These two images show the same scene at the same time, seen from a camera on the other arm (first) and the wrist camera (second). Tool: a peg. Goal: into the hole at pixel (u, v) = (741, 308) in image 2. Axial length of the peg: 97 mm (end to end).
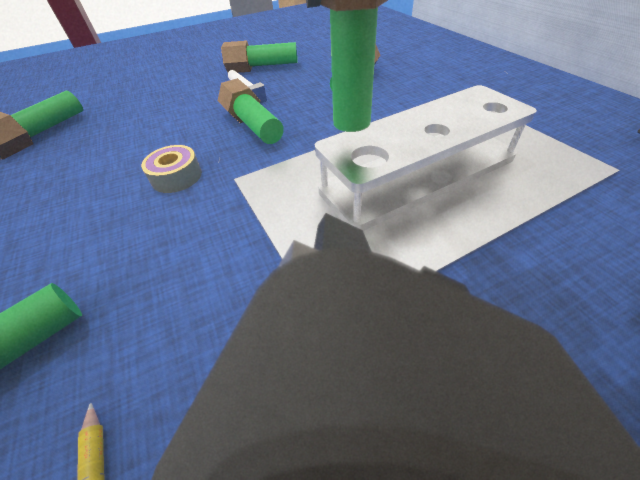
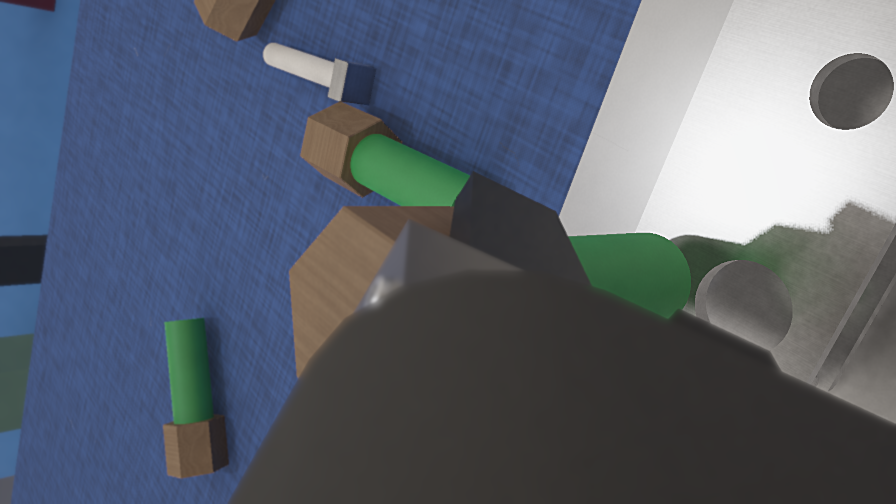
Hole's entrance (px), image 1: (369, 156)
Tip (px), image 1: (351, 122)
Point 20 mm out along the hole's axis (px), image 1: (371, 127)
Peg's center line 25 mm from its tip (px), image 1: (352, 82)
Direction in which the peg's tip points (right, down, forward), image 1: [0.06, 0.66, 0.75]
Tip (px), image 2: (645, 279)
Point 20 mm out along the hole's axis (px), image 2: (708, 316)
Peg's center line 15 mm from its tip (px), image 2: (615, 284)
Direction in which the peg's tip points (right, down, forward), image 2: [0.69, -0.04, 0.73]
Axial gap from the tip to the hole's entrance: 15.0 mm
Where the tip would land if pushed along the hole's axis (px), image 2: (671, 275)
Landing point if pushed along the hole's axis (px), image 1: (351, 142)

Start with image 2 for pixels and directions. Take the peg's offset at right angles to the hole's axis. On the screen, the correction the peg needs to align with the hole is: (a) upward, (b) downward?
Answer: (b) downward

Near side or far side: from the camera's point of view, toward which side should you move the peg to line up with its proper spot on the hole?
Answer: Near side
